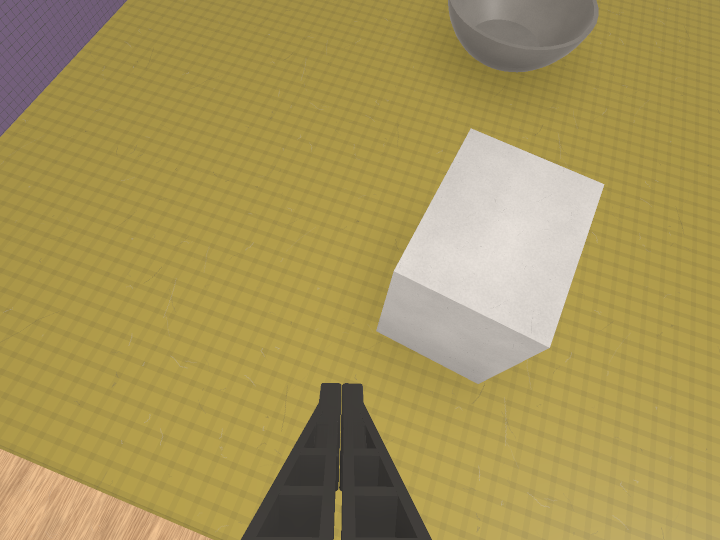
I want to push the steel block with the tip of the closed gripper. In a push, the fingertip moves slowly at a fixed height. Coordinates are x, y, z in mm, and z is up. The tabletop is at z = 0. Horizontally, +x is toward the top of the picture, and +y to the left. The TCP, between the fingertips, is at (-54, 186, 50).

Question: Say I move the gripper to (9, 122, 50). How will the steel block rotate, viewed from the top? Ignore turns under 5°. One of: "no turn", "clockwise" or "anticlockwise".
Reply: no turn
